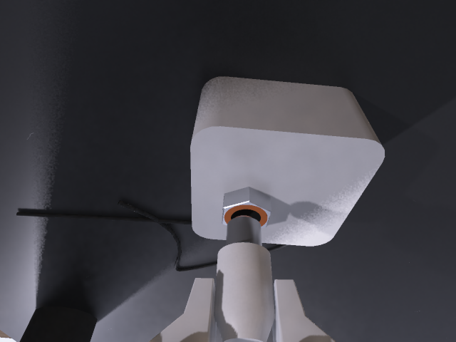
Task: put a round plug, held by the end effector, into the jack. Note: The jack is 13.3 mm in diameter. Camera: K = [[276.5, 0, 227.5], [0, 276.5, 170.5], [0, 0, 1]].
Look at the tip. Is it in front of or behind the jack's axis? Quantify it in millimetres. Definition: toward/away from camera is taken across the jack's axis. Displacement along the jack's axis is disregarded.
In front, 12.5 mm
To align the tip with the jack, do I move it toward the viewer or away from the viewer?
Away
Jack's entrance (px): [245, 218]
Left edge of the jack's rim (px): [230, 218]
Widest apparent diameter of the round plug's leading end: 23 px
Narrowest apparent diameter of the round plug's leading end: 13 px
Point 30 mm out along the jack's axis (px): [246, 286]
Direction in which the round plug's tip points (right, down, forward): [0.04, -0.71, 0.71]
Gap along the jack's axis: 10.8 mm
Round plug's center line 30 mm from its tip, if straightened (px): [244, 304]
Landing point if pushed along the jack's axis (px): [243, 200]
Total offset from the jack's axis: 12.5 mm
